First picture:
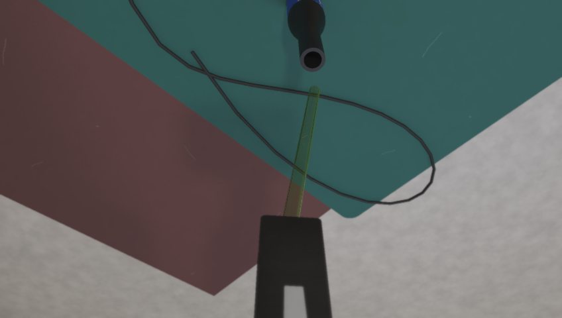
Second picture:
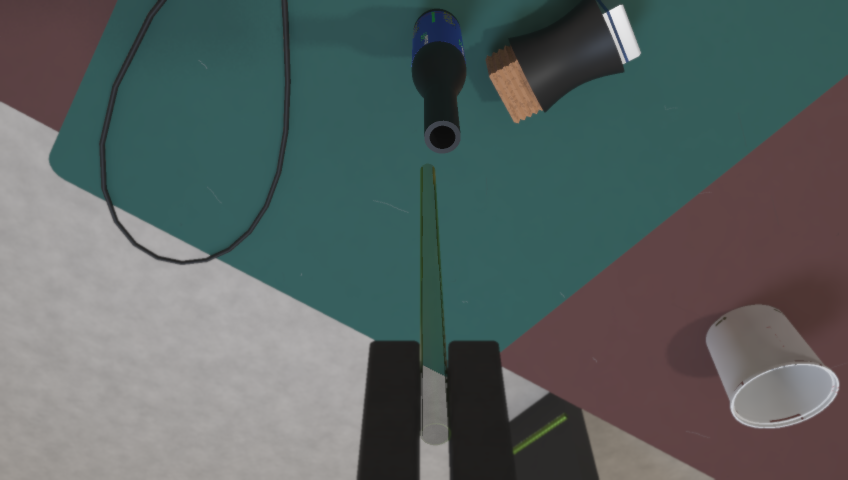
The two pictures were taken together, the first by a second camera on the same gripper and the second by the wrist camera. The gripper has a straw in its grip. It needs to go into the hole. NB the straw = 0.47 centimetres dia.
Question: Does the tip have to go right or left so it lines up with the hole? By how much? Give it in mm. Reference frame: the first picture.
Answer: right, 1.2 mm
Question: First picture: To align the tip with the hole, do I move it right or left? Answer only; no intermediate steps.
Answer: right
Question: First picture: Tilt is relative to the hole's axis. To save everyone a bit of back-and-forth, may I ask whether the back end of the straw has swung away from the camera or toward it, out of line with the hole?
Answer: Toward
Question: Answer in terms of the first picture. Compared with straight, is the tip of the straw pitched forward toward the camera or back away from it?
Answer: The tip is pitched back away from the camera.
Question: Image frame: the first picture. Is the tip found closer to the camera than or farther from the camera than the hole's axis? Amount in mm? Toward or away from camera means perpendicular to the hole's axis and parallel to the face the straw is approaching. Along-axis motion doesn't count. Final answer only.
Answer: farther, 4.9 mm
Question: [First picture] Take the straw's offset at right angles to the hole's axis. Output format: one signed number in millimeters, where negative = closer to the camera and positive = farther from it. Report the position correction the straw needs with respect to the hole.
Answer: -4.9
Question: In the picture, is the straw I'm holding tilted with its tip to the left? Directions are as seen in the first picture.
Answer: No
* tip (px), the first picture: [314, 90]
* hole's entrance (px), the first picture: [312, 60]
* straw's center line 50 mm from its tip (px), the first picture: [302, 155]
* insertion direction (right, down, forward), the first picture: [0.00, -0.61, 0.80]
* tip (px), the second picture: [427, 170]
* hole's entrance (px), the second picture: [442, 137]
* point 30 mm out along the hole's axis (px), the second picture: [445, 185]
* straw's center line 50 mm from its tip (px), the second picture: [430, 252]
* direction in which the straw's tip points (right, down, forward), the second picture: [-0.01, -0.48, 0.88]
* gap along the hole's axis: 21.5 mm
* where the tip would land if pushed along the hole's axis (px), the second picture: [427, 137]
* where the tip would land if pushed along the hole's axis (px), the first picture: [311, 69]
